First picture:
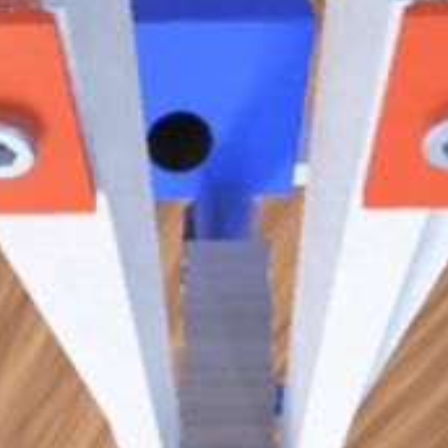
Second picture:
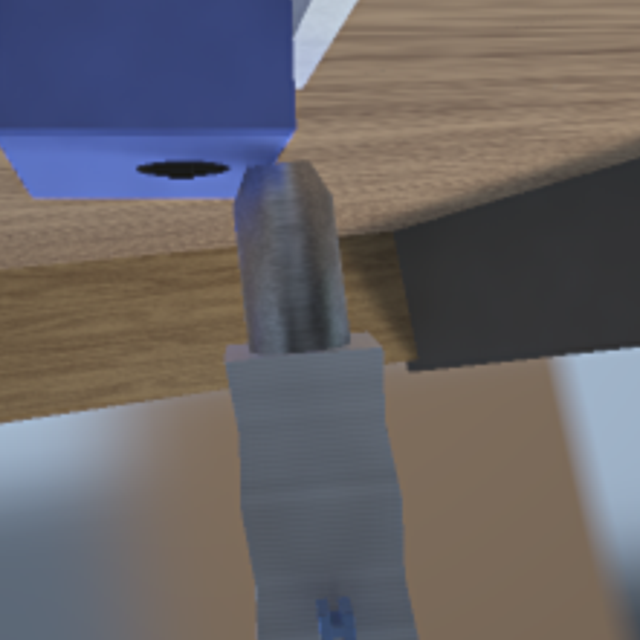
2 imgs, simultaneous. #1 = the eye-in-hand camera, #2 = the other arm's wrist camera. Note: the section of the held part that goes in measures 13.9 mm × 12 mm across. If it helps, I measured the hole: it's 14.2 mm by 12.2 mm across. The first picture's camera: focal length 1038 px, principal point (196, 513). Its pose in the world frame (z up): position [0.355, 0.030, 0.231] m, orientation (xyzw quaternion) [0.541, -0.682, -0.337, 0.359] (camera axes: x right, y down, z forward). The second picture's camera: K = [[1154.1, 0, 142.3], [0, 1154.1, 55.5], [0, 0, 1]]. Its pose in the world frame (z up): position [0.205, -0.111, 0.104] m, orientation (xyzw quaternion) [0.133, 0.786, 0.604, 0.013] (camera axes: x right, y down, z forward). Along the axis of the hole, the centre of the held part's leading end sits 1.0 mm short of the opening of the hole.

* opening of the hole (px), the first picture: (179, 142)
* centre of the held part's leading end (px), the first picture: (226, 198)
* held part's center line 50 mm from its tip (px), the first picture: (227, 404)
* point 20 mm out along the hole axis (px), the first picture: (193, 207)
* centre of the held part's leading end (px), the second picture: (278, 163)
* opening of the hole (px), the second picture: (182, 169)
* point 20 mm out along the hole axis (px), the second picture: (184, 329)
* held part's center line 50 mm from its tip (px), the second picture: (329, 599)
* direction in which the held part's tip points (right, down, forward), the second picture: [-0.10, -0.99, 0.13]
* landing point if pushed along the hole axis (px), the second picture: (277, 155)
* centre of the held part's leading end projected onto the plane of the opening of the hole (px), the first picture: (226, 195)
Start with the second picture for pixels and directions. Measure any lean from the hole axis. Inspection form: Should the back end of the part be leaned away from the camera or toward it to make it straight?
The back end should be leaned 8.3° toward the camera.
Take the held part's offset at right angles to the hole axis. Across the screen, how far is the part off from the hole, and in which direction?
11.8 mm to the right
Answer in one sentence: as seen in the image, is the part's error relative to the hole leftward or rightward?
Its error is rightward.
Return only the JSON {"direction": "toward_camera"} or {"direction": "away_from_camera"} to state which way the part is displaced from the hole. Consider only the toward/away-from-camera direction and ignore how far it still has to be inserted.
{"direction": "toward_camera"}
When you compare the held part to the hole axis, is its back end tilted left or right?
right
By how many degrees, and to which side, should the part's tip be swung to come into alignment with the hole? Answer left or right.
5.3 degrees, right
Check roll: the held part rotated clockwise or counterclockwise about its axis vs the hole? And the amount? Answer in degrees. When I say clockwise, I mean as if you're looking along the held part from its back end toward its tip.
counterclockwise, 5.1 degrees
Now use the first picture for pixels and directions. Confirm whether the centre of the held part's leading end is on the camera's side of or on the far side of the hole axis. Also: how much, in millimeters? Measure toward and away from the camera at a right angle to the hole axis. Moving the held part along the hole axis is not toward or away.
far side, 13.2 mm
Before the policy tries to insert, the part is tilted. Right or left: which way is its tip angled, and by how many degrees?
Right, 9.2 degrees
